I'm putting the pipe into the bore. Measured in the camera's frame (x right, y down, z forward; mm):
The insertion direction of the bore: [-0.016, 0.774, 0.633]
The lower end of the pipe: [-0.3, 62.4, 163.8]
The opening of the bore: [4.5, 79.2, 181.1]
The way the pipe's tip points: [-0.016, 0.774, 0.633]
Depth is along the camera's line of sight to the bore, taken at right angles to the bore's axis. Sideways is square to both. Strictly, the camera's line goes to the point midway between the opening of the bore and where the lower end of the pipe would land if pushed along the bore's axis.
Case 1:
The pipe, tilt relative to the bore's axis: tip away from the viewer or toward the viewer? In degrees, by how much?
0 degrees
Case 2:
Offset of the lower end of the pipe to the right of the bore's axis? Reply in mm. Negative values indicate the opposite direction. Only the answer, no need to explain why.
-5.0
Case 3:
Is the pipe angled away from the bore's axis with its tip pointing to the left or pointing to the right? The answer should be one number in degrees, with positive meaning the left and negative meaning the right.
0
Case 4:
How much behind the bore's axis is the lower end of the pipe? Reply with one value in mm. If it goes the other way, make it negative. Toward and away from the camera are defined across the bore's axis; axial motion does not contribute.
-2.9
